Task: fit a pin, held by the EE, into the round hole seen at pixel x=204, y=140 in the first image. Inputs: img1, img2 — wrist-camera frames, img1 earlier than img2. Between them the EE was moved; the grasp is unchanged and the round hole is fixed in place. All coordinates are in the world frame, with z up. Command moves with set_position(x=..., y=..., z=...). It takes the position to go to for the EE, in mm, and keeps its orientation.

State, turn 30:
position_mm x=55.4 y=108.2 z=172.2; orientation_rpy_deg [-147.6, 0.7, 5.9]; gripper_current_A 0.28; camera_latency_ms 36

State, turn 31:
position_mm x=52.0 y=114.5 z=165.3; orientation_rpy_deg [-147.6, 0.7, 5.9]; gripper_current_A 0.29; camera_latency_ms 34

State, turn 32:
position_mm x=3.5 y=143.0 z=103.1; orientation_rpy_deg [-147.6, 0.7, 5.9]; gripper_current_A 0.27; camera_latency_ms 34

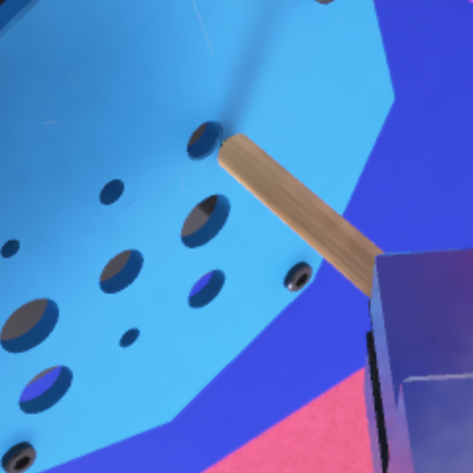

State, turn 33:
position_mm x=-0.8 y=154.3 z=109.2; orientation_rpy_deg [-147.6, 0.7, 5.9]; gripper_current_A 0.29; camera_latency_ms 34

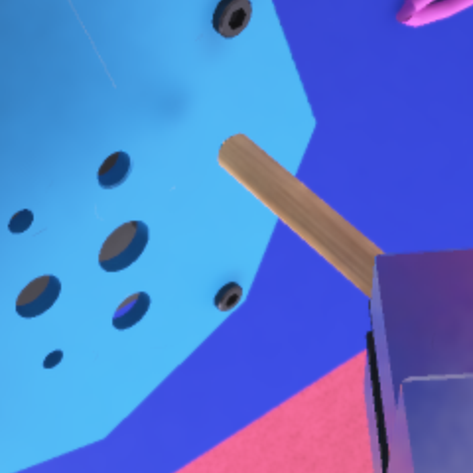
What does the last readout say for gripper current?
0.29 A
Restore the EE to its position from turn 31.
set_position(x=52.0, y=114.5, z=165.3)
